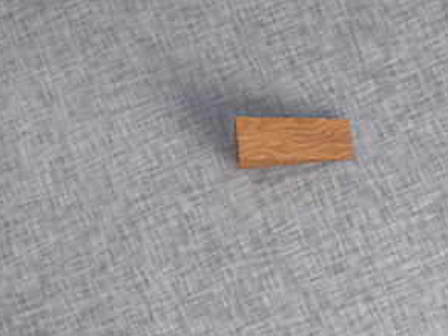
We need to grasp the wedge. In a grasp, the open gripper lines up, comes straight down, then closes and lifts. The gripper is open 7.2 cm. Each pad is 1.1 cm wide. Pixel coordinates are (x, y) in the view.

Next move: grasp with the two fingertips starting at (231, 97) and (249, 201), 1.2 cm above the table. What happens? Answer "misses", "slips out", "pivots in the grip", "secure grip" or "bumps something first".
secure grip
